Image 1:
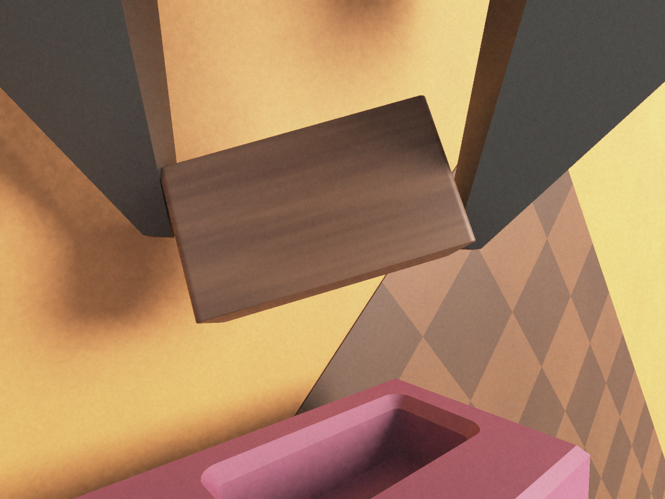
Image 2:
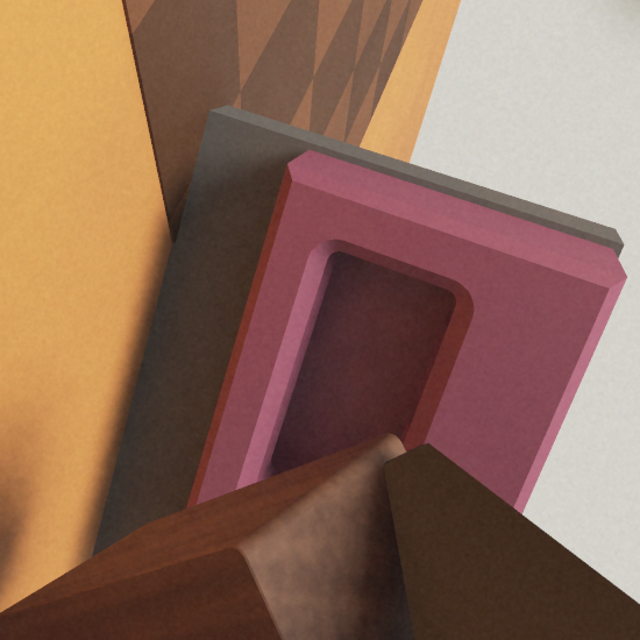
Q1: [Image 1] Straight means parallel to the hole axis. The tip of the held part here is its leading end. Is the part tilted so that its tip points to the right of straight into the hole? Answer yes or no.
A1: yes
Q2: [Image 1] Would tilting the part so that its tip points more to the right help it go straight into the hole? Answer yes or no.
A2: no
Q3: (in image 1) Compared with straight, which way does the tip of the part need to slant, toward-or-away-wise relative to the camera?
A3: Away from the camera
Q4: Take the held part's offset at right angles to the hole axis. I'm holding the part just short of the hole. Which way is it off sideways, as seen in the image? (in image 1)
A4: Left.
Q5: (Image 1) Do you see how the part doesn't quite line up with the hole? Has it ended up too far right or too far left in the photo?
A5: It's ended up too far left.
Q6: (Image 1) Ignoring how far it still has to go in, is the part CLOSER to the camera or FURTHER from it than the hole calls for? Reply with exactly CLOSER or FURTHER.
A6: CLOSER
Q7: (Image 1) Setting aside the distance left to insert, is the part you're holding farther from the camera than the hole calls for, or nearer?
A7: Nearer
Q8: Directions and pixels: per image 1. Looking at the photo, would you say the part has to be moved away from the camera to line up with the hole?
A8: Yes
